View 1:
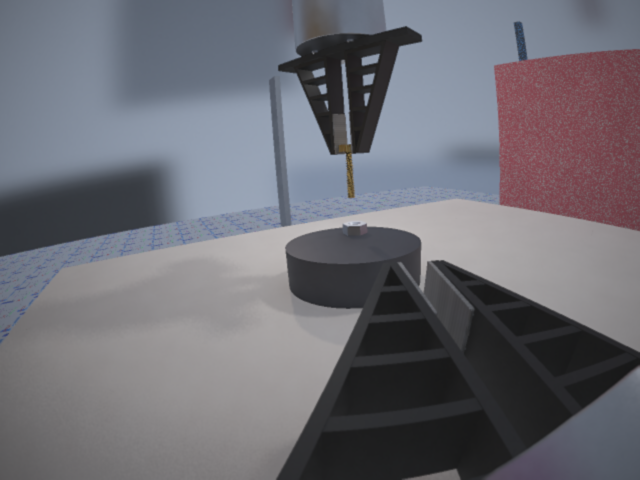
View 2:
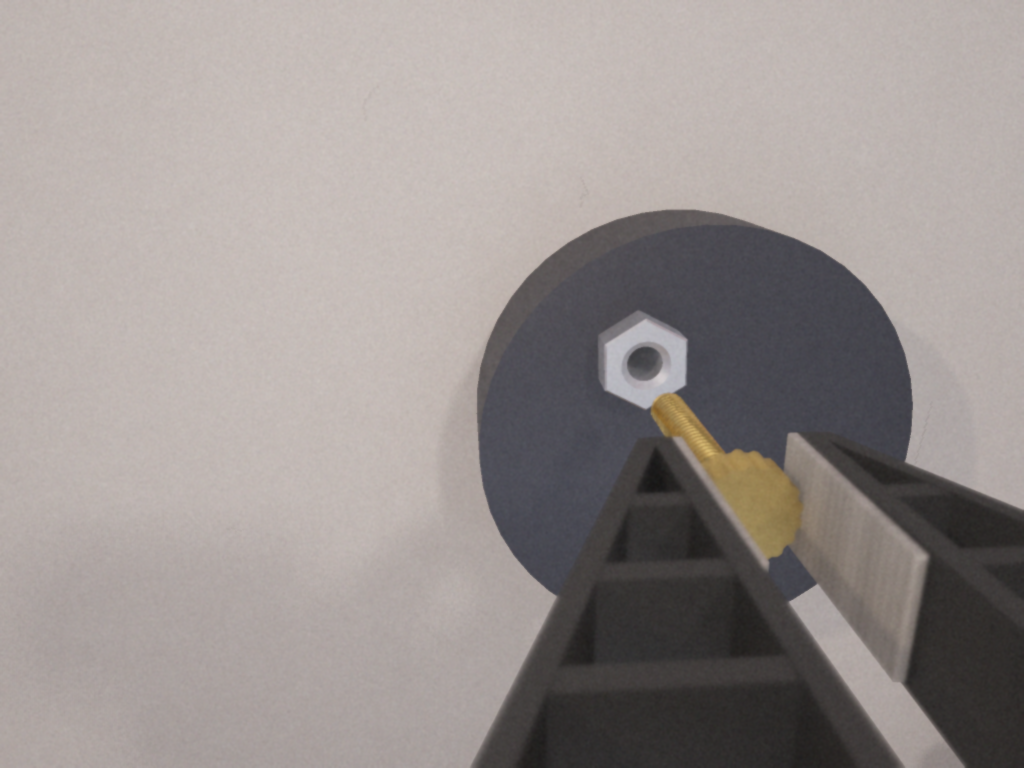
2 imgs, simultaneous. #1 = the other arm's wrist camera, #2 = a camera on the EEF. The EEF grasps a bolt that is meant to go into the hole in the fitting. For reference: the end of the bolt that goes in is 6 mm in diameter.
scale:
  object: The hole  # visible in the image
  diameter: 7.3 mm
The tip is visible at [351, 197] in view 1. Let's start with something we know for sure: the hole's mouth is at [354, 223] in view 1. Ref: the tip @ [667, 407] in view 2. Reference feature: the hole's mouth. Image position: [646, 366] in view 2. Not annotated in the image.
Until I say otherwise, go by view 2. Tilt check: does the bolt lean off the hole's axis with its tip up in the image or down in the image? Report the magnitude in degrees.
0°

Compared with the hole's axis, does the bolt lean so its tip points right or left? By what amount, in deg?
0°

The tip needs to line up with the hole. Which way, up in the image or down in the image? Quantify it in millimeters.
Up, 1 mm

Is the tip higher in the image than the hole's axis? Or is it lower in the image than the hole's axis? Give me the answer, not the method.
Lower

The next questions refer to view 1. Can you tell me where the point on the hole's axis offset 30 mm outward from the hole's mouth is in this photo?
[352, 184]

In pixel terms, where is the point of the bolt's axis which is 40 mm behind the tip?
[348, 144]

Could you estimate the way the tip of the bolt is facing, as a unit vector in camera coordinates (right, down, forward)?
[0.07, 0.97, 0.25]

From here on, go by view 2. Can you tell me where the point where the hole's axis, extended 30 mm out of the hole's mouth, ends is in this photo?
[688, 421]

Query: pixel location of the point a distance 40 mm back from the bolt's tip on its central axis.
[747, 517]

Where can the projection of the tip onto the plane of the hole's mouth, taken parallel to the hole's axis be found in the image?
[641, 372]

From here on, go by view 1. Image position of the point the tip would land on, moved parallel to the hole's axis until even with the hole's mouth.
[352, 223]

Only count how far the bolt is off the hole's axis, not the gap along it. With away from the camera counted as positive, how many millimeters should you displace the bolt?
1 mm

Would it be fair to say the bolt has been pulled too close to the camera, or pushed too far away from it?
pulled

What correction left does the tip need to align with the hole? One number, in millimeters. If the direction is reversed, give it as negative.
-2

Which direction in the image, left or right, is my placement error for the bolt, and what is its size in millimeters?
Left, 2 mm
